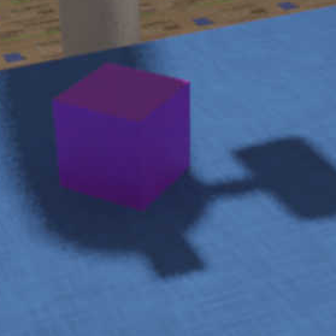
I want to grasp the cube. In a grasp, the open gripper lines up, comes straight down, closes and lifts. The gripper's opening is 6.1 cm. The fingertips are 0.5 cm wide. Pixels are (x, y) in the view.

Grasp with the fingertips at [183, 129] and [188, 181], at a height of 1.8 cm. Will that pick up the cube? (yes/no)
no
